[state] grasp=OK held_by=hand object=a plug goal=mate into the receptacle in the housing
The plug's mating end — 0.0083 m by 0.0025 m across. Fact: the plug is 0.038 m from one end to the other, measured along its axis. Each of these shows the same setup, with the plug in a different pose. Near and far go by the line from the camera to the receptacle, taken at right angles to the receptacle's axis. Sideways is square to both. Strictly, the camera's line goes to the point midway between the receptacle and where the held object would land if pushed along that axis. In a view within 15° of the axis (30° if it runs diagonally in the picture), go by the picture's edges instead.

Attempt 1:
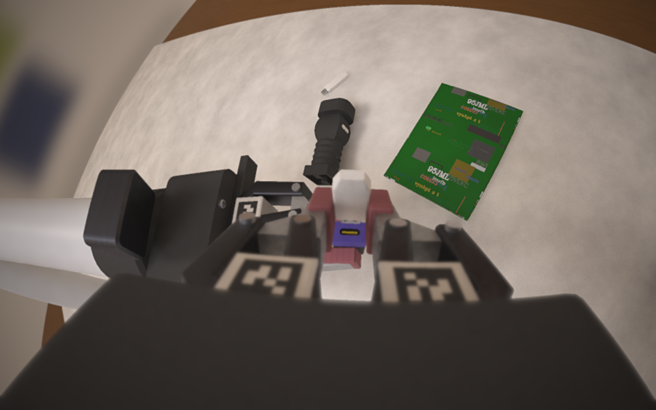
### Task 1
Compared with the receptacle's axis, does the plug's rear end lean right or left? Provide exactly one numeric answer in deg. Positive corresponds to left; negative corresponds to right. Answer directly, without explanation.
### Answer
0
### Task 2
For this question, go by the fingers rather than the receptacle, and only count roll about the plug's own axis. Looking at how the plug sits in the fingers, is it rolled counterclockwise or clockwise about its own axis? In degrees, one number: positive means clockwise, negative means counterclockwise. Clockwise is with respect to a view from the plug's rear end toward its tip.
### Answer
0
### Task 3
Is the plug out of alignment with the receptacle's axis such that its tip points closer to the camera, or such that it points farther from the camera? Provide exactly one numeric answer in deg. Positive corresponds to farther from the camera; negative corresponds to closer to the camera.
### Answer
0
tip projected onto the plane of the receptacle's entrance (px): (349, 231)
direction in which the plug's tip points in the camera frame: [0.06, 0.38, 0.92]

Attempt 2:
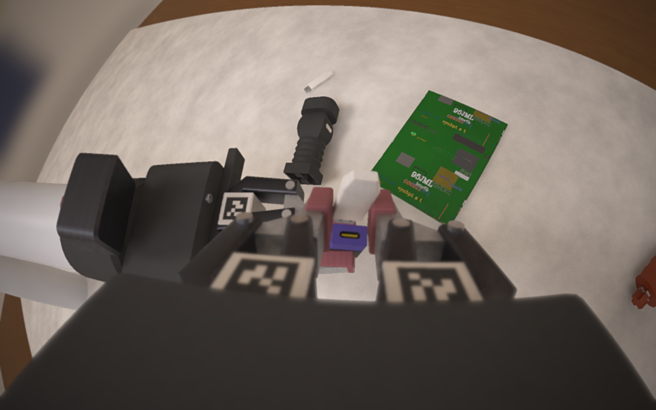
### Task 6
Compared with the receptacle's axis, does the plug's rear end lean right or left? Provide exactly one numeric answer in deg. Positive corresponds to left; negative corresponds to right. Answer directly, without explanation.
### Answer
-1
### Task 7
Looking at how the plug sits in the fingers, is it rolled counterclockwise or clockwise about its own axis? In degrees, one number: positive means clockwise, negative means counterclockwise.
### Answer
0
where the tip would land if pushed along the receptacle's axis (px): (341, 228)
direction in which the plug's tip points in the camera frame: [-0.10, 0.37, 0.92]

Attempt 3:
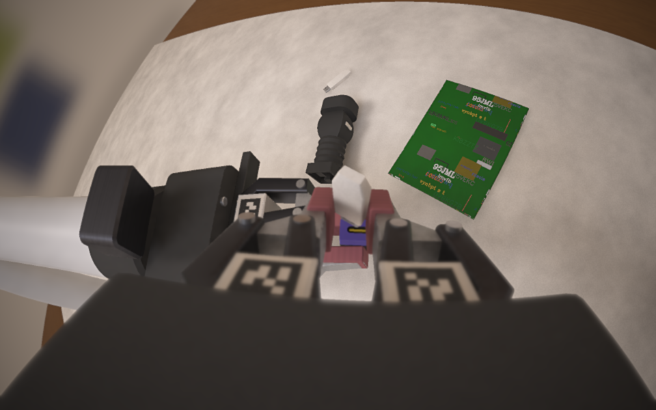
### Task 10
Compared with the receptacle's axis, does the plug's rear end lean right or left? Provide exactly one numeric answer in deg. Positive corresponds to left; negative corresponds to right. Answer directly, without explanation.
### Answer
0
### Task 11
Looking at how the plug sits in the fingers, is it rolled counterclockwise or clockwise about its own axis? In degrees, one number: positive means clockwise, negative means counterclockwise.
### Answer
29
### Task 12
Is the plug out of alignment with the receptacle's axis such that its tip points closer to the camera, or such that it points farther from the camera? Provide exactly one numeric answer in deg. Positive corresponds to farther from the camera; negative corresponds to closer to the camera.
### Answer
0
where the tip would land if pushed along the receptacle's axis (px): (350, 227)
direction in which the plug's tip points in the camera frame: [0.06, 0.38, 0.92]

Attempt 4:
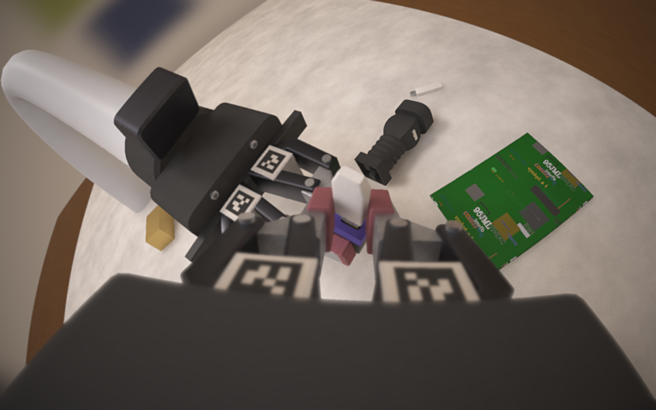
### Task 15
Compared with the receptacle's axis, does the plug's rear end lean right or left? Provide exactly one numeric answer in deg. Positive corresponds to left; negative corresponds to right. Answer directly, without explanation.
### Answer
0
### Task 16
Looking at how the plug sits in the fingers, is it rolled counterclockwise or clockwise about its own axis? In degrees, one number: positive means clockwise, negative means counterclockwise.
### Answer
28
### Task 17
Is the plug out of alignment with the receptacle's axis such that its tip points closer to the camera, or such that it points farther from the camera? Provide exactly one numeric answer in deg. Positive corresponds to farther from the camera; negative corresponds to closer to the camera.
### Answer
0
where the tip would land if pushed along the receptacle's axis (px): (350, 222)
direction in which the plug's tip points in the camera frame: [0.06, 0.38, 0.92]

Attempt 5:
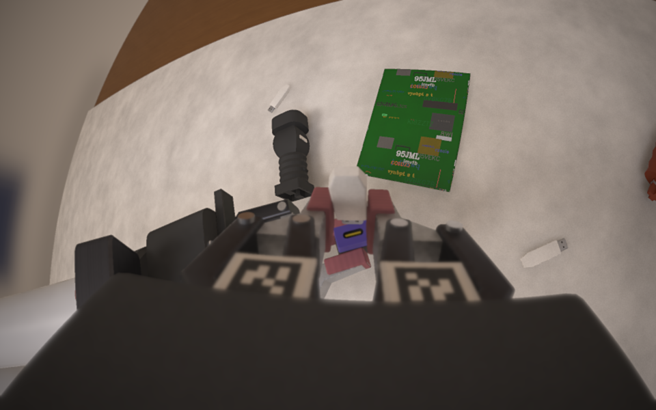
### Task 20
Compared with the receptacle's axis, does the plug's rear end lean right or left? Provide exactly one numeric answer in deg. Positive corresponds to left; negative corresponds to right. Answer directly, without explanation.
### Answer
3
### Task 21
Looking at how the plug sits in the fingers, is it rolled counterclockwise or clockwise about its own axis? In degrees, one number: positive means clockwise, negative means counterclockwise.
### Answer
0
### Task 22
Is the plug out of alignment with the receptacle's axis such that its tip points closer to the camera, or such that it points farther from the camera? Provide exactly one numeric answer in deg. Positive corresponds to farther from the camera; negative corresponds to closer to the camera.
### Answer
-1
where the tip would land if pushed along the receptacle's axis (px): (352, 230)
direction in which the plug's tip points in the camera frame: [0.12, 0.41, 0.90]

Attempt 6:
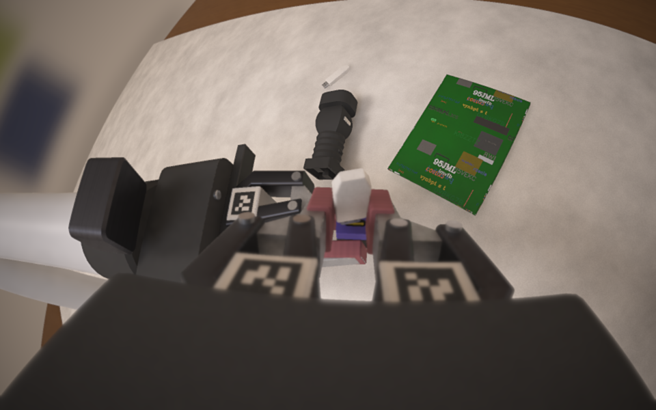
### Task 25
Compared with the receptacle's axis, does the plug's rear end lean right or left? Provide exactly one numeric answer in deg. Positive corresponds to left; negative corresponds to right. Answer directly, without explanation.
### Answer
0
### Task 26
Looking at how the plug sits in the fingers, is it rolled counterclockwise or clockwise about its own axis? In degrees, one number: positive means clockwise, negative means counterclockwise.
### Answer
-13
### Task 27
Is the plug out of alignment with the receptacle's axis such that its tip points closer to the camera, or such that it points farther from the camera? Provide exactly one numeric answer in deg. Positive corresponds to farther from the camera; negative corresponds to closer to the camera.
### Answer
0
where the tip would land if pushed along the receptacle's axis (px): (350, 222)
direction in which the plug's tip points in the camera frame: [0.06, 0.38, 0.92]

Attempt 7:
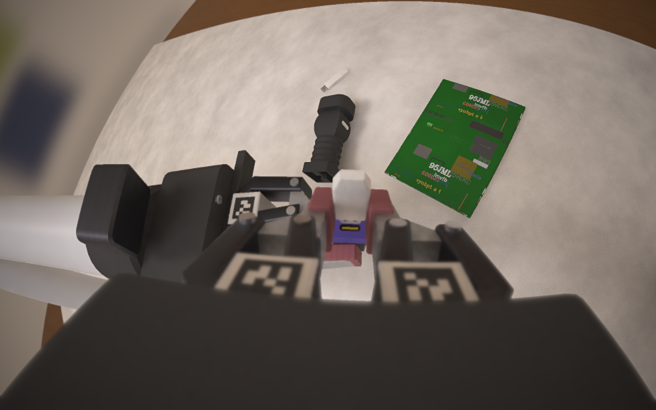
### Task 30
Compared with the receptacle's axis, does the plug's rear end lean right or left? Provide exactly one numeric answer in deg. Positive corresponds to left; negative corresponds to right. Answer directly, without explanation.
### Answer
0
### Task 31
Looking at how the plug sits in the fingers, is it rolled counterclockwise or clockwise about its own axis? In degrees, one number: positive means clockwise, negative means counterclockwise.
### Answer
0
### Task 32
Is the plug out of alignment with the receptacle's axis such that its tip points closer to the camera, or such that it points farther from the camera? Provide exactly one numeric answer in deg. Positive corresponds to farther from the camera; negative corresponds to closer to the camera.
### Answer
0
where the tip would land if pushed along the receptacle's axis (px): (350, 227)
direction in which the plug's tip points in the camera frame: [0.06, 0.38, 0.92]

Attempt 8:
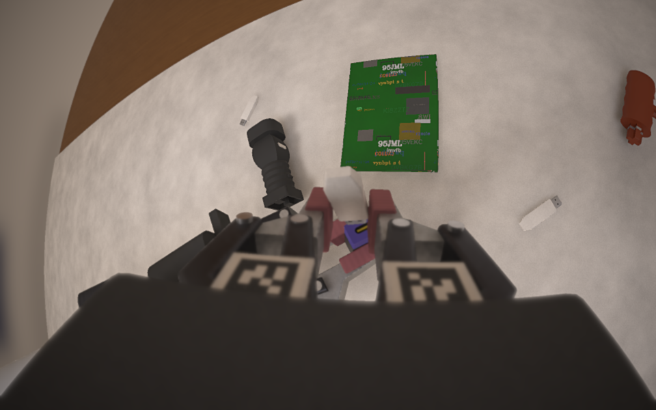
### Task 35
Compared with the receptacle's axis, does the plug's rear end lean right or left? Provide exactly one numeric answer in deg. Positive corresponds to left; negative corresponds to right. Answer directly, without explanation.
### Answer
9
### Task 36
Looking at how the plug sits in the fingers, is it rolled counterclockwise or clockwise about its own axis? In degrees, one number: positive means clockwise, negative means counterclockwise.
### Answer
-3
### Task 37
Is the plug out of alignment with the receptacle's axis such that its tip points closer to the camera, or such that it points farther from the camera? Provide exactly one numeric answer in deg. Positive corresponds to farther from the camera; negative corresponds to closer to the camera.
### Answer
0
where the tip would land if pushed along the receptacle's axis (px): (355, 228)
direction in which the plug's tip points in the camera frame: [0.21, 0.41, 0.89]
